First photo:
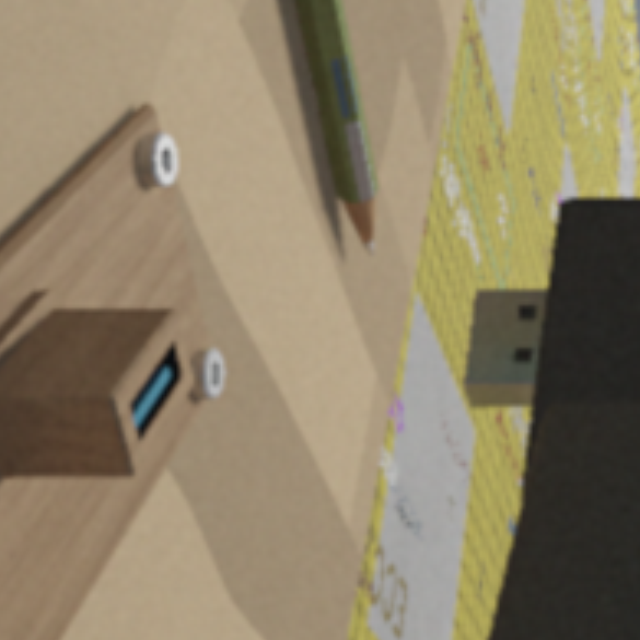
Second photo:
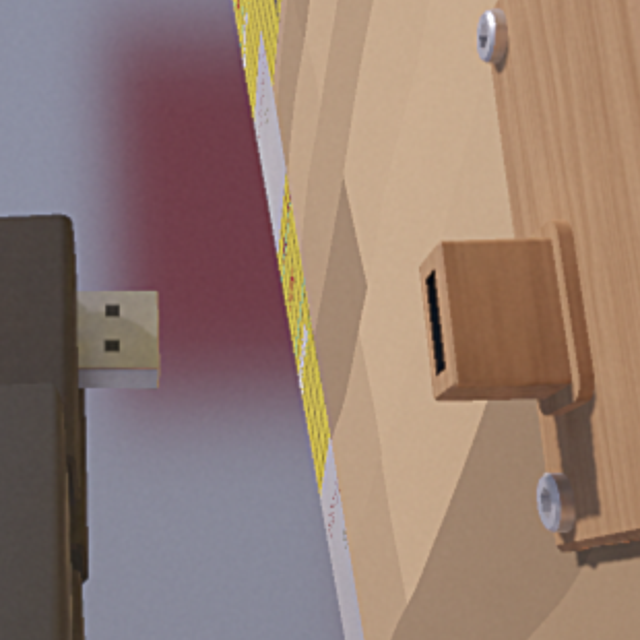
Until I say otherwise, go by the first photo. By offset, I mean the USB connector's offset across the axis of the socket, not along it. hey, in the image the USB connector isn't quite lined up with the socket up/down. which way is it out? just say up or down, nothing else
up
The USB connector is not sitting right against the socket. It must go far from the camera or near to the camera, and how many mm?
Far from the camera, by 2 mm.
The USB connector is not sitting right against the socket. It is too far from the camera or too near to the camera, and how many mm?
Too near to the camera, by 2 mm.
